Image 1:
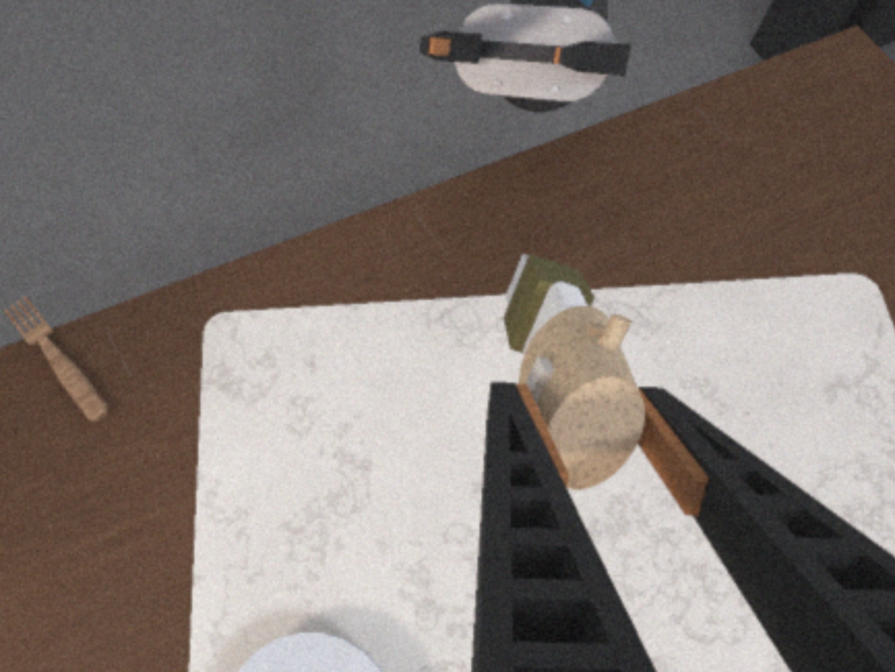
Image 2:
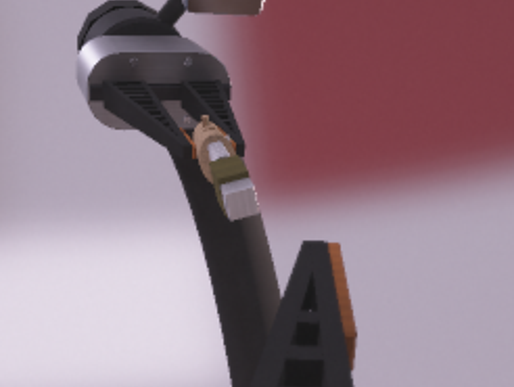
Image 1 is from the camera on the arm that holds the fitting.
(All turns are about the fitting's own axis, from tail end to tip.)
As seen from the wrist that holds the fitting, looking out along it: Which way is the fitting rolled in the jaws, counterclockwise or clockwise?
Clockwise
